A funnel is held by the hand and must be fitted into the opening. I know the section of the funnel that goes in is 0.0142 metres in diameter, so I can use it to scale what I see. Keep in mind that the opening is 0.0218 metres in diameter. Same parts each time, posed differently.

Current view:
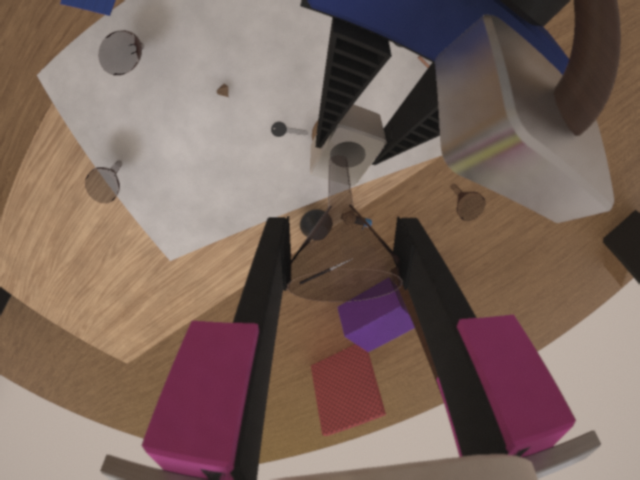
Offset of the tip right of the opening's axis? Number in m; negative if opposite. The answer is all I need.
-0.0061

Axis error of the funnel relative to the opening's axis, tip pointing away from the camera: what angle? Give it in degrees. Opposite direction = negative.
-7

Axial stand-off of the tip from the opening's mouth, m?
0.0053 m

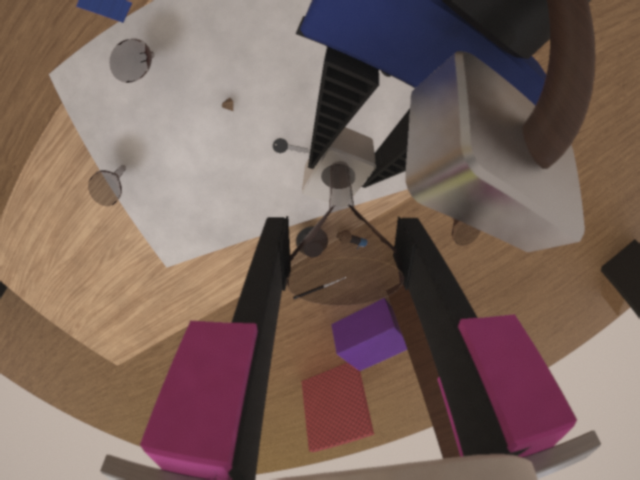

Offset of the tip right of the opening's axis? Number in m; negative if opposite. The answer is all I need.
0.0007

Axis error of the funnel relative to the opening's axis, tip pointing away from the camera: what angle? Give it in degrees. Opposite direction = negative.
-3

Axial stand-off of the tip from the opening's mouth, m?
0.0006 m

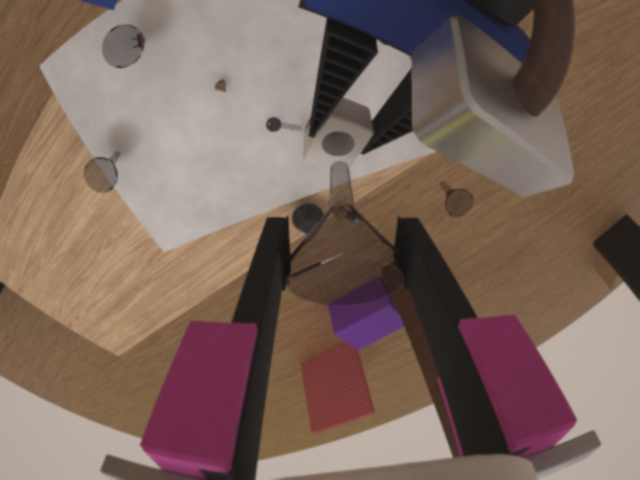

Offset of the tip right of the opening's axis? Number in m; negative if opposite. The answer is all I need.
0.0000

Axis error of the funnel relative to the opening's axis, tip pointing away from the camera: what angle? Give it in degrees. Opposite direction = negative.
0

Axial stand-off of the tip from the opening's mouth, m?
0.0219 m

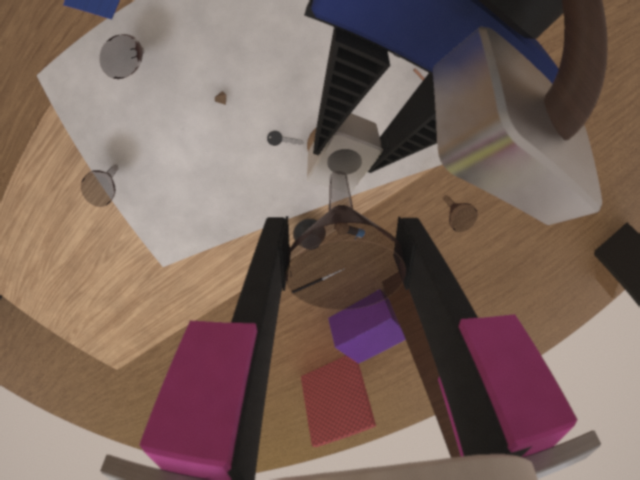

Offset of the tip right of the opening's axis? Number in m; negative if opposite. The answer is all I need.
-0.0044

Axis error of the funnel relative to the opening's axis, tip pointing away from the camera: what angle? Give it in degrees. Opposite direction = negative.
8

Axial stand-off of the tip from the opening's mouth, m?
0.0054 m

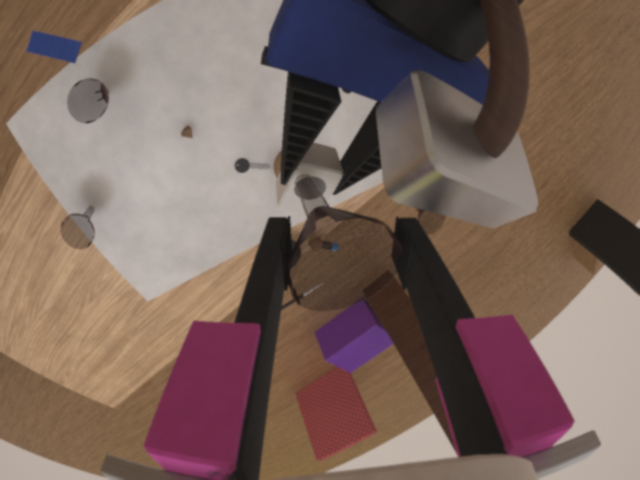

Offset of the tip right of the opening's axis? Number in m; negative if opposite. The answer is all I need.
-0.0036

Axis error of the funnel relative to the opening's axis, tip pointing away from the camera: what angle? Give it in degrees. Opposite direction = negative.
5

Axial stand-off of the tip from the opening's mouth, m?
0.0082 m

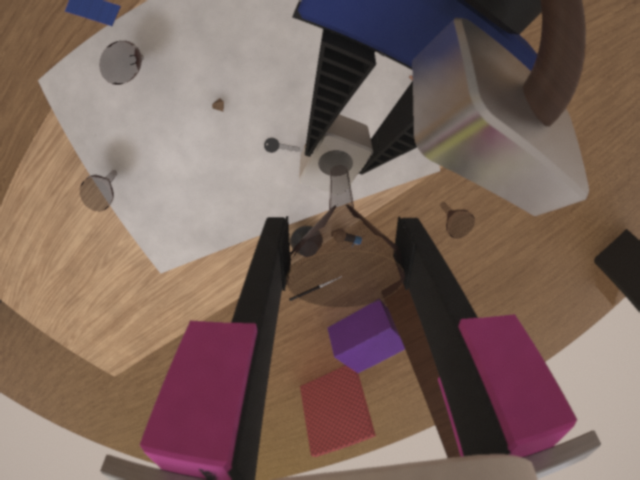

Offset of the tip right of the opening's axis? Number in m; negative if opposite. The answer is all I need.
0.0020

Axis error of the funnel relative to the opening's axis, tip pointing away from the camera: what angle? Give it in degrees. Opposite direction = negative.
0

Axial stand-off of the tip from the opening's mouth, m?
0.0060 m

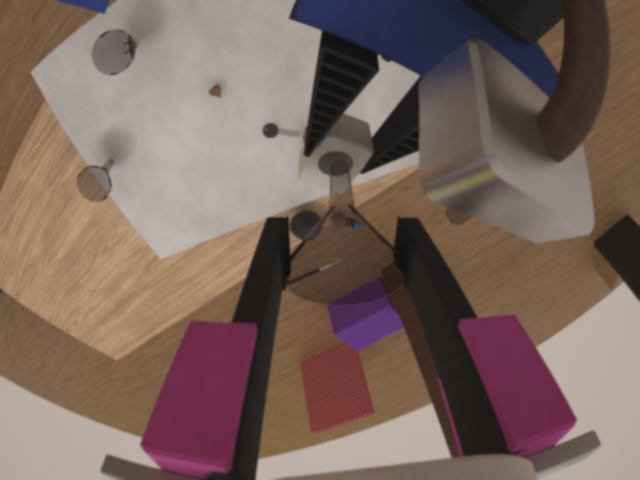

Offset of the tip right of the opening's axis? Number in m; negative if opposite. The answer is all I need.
0.0025

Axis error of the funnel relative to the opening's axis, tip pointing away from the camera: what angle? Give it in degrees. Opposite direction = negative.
0

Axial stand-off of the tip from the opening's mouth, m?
0.0022 m

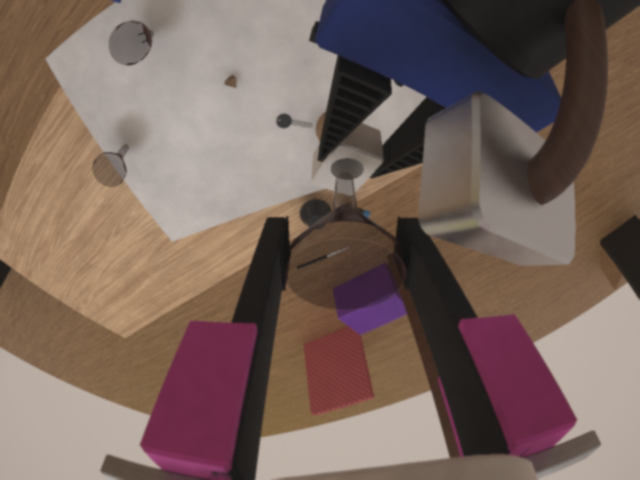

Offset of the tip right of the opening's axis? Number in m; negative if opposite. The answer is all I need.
-0.0017

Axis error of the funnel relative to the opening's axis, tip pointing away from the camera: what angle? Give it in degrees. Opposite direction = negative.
15

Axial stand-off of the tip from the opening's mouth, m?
0.0091 m
